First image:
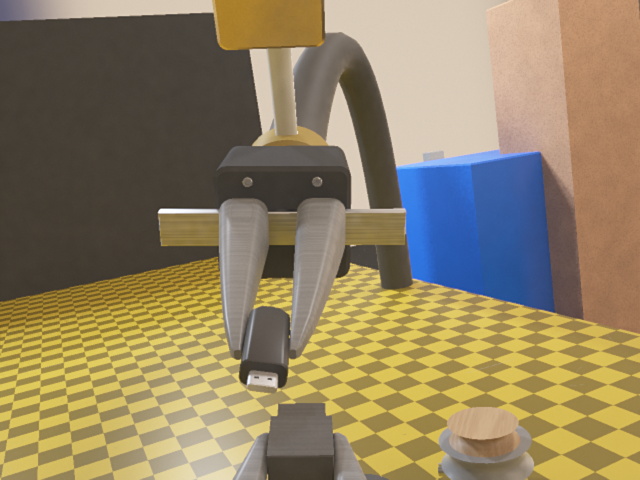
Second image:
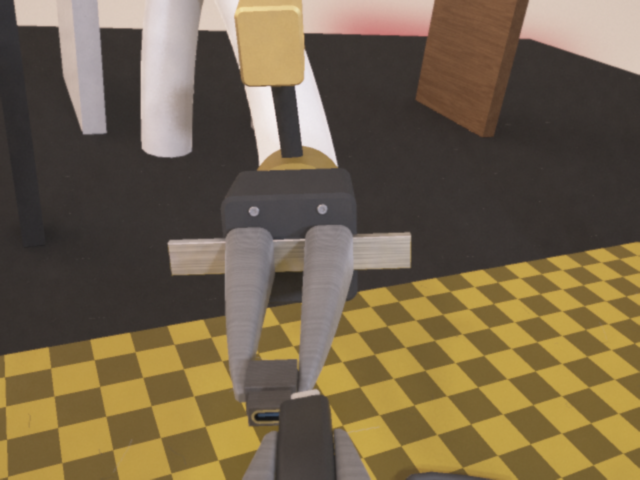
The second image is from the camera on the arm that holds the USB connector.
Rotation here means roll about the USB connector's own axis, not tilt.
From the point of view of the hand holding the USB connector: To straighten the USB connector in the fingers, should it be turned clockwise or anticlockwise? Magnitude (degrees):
9 degrees clockwise
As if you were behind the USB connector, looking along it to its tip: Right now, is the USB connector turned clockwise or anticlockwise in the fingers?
anticlockwise
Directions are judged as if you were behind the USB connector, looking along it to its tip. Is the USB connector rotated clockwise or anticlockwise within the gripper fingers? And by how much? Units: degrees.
9 degrees anticlockwise
